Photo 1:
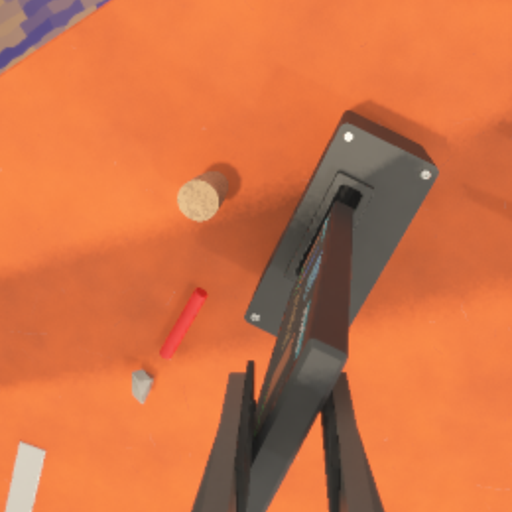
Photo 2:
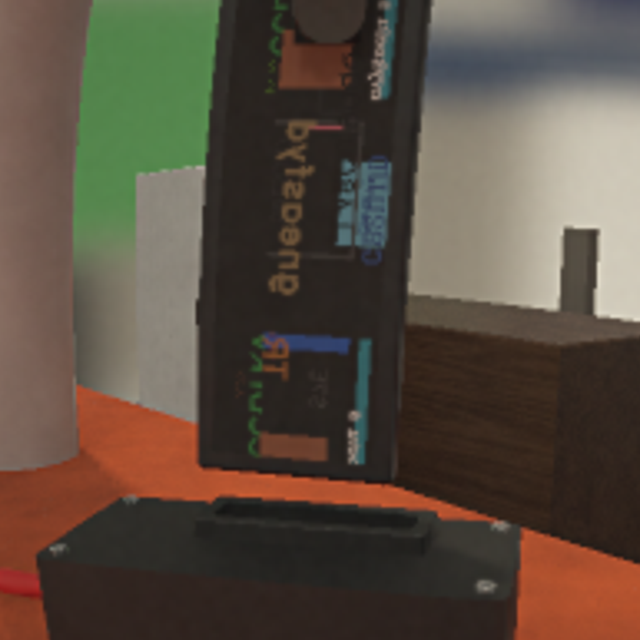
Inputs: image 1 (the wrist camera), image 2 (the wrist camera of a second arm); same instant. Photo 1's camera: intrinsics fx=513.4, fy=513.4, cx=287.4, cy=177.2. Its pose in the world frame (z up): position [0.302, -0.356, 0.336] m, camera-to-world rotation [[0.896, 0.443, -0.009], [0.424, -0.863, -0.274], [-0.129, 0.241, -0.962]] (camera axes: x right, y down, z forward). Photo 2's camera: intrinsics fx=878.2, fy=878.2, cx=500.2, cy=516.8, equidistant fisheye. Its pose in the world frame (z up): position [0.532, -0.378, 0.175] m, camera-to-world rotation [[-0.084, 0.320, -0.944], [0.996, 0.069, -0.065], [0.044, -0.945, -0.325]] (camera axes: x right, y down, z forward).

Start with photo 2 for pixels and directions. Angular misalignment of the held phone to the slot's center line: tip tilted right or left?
Left
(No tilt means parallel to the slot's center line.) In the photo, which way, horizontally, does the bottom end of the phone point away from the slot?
Left
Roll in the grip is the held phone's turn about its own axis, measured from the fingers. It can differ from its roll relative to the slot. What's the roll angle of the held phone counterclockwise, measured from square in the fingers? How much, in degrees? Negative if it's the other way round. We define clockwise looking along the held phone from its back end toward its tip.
-24
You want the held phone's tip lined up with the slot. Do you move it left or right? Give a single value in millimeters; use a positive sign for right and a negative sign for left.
4.5
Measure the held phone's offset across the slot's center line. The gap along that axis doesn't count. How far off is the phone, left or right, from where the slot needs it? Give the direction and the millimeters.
4.5 mm left
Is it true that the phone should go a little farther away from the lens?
No
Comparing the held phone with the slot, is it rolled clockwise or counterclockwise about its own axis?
Counterclockwise
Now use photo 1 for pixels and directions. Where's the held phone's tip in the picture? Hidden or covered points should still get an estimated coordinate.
(321, 251)
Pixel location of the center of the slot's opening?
(327, 235)
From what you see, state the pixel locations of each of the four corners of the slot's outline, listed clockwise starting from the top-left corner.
(341, 183), (363, 194), (314, 284), (293, 274)
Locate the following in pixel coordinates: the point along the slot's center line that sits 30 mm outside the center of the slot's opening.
(324, 259)
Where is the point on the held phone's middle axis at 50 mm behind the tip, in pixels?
(312, 297)
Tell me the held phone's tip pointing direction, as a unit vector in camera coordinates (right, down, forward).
[0.13, -0.20, 0.97]
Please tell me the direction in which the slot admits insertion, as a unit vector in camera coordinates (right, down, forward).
[0.13, -0.24, 0.96]
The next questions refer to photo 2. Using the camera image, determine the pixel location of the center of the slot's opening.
(314, 513)
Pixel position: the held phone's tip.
(295, 473)
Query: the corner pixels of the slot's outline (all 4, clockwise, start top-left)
(210, 513), (227, 500), (419, 513), (411, 528)
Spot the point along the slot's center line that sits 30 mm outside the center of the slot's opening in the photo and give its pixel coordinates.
(312, 396)
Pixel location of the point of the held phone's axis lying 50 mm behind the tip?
(303, 271)
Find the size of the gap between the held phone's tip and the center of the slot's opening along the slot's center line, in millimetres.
10.4 mm
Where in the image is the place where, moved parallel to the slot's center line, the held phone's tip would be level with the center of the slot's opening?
(296, 512)
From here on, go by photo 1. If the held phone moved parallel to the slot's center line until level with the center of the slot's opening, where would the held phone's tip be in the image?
(323, 243)
